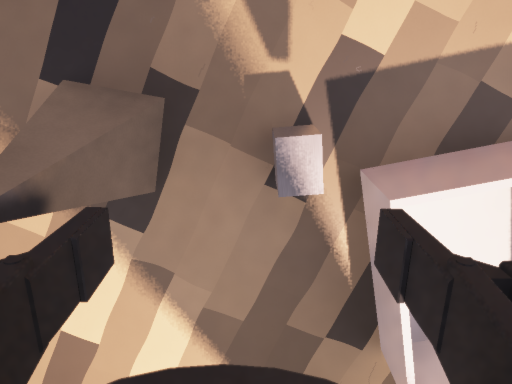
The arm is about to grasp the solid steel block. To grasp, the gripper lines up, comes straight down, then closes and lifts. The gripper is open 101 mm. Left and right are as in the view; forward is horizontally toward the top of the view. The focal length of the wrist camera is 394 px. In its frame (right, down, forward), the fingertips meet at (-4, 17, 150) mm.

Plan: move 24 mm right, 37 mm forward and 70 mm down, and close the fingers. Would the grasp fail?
No
